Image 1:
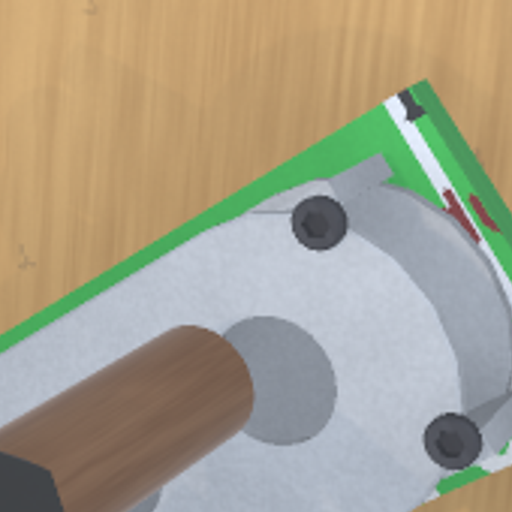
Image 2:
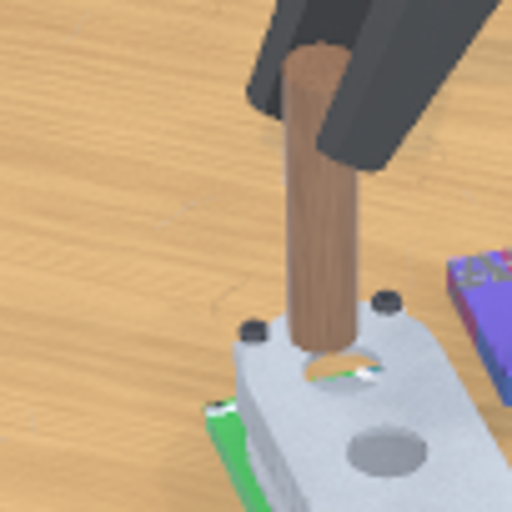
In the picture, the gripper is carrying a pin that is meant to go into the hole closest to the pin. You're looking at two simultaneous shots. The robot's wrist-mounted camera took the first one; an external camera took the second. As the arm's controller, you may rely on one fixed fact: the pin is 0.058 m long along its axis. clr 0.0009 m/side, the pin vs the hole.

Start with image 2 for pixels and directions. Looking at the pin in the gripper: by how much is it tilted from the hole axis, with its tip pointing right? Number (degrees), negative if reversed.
-1
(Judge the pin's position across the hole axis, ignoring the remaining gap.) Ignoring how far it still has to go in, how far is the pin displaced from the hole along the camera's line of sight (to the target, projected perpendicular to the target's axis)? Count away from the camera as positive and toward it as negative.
-2.7 mm
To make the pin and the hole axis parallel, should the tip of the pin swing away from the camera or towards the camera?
Towards
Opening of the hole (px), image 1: (272, 381)
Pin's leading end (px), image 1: (198, 384)
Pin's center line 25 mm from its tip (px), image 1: (69, 467)
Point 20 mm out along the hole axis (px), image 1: (192, 438)
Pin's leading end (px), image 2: (323, 330)
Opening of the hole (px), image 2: (342, 368)
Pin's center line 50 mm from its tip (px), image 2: (321, 108)
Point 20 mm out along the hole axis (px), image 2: (340, 280)
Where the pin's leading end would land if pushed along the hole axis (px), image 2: (324, 378)
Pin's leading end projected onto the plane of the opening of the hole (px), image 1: (241, 354)
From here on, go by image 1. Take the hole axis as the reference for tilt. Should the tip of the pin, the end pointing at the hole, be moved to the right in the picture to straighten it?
No
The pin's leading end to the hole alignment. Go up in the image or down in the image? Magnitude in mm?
Down, 2.3 mm
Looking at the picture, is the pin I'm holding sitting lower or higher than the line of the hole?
higher
